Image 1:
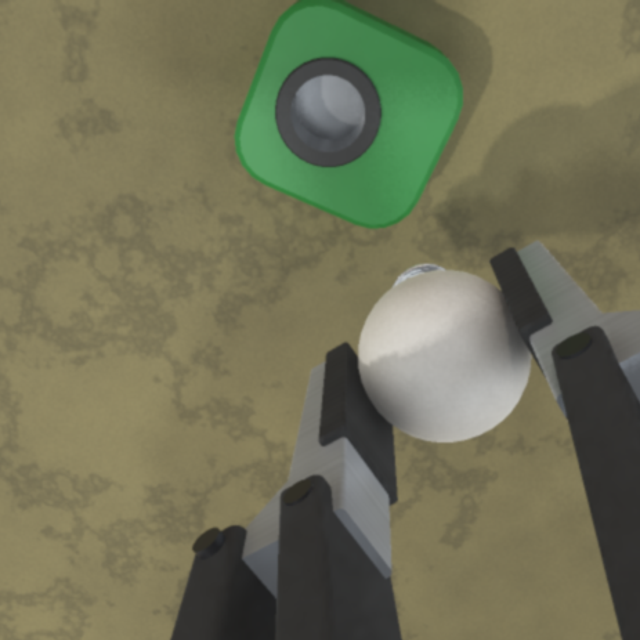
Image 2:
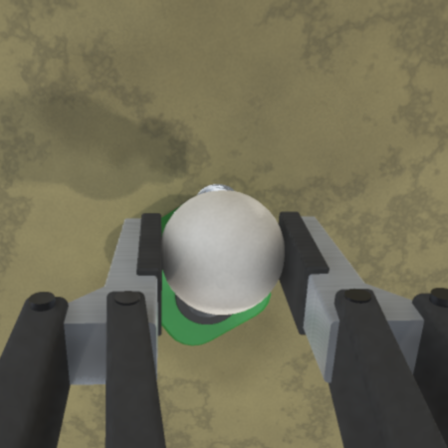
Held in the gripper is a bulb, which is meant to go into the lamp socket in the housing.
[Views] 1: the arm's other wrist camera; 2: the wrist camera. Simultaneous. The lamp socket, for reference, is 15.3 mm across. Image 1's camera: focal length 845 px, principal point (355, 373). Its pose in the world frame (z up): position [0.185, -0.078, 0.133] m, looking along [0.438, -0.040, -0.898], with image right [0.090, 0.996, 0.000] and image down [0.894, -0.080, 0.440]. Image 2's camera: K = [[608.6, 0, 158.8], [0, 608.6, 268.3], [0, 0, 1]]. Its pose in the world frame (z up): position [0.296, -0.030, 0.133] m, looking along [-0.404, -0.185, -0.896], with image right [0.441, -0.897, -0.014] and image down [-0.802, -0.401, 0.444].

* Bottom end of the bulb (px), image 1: (424, 294)
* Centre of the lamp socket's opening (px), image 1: (328, 114)
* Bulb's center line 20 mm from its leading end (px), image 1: (436, 331)
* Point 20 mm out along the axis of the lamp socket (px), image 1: (324, 132)
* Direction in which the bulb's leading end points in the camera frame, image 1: [-0.03, -0.42, 0.91]
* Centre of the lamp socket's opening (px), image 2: (207, 297)
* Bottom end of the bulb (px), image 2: (217, 206)
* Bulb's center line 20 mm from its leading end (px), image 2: (219, 233)
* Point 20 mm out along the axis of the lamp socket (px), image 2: (211, 329)
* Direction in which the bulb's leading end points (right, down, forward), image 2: [0.05, -0.44, 0.89]
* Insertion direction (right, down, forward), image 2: [0.01, -0.44, 0.90]
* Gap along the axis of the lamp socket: 16.3 mm
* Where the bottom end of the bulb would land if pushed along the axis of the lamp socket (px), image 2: (213, 187)
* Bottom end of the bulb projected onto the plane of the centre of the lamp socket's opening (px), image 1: (419, 268)
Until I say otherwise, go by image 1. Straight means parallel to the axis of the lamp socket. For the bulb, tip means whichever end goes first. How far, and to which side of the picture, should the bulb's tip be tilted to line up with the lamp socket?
1.7° to the right
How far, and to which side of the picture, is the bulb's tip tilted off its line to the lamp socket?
1.7° to the left
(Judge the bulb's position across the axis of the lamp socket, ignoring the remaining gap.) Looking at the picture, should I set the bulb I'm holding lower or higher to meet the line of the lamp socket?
higher
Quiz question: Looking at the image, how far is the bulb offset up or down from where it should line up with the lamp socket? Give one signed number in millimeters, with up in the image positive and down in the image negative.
-33.2 mm
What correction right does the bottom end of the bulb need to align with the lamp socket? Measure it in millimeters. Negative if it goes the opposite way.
-19.9
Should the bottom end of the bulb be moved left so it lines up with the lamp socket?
Yes
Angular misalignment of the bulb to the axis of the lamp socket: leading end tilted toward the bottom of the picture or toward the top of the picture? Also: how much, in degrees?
Down, 1.1°
